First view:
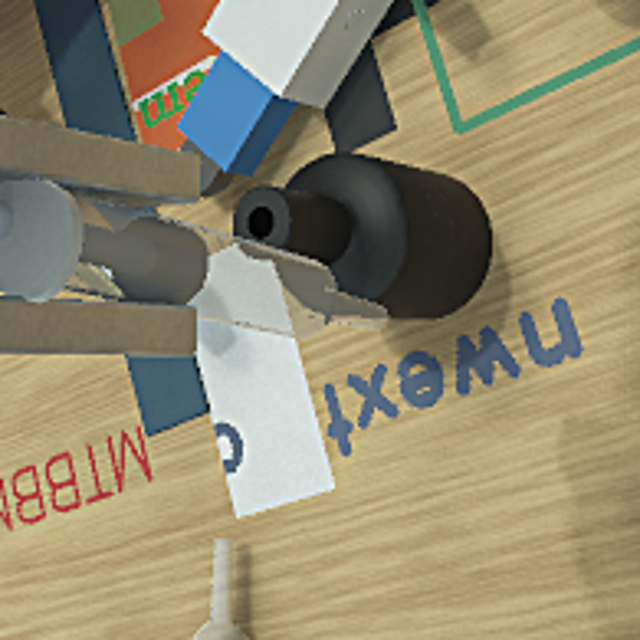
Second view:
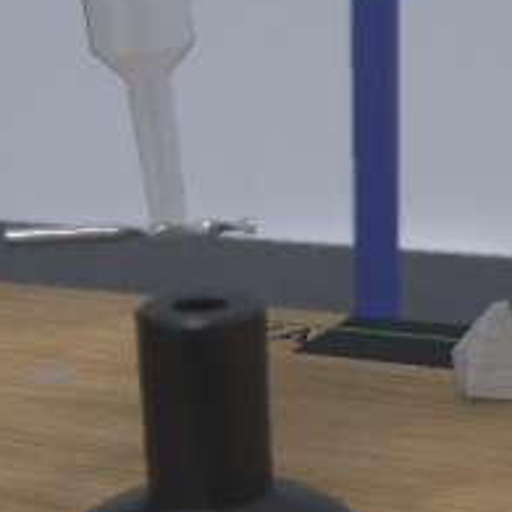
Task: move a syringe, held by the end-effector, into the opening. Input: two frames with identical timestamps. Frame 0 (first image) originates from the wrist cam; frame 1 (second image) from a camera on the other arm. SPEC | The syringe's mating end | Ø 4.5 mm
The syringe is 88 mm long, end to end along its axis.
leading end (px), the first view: (376, 317)
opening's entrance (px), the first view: (260, 222)
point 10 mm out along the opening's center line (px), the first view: (220, 216)
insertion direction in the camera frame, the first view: [0.64, 0.04, 0.77]
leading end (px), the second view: (171, 234)
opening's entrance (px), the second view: (200, 305)
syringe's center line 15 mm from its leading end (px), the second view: (149, 86)
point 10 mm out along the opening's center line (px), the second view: (193, 188)
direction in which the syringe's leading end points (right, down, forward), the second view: [0.10, 0.91, 0.41]
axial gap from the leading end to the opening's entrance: 1 mm
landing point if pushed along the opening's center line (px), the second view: (171, 247)
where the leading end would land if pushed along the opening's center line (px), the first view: (381, 317)
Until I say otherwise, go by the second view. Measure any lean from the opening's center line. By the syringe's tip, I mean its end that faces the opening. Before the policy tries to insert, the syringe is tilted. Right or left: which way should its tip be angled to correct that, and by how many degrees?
Left, 5 degrees
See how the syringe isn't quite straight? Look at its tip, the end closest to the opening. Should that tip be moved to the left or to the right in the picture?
Left
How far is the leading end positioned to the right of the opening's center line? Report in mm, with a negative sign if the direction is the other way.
-2
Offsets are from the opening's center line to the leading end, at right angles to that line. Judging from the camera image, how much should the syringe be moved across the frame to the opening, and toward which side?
2 mm toward the right
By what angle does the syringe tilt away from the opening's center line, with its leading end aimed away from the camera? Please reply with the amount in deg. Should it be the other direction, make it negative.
3
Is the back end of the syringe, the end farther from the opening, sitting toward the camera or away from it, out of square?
Toward the camera
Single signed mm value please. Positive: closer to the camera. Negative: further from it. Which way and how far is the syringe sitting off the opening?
-26
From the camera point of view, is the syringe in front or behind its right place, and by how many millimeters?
Behind, 26 mm
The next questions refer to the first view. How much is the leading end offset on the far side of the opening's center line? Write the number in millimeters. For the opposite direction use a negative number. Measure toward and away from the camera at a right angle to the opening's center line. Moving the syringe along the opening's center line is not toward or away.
-23
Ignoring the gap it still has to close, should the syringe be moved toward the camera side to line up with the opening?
No
